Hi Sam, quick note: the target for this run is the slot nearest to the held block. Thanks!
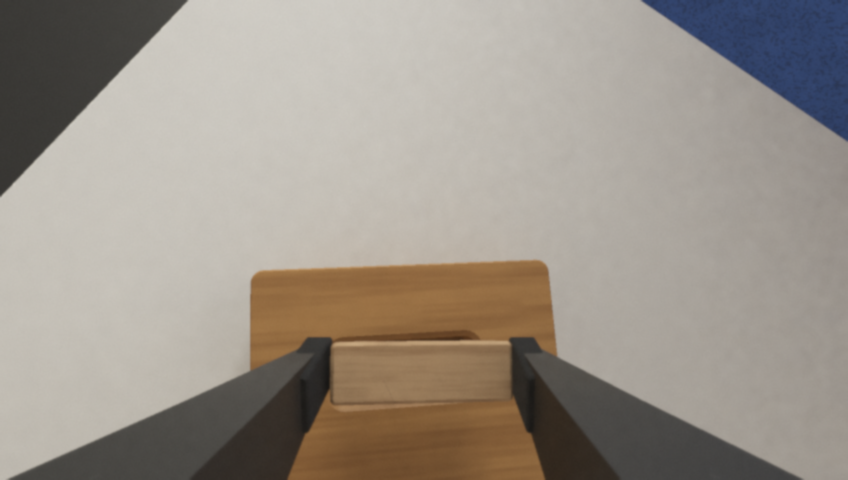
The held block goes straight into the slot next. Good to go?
No. Twist the held block 2.8° anticlockwise, as seen from its back end. Then guide it straight in.
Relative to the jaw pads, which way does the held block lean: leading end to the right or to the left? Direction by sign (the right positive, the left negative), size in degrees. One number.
-7.6
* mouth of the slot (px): (406, 369)
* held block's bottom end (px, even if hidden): (409, 364)
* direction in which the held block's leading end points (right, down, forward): [-0.13, 0.17, 0.98]
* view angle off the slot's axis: 5.2°
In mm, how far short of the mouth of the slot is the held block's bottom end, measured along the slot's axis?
Can't tell exactly when looking along the axis: roughly 12 to 33 mm. A look from the side would help.
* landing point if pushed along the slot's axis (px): (404, 364)
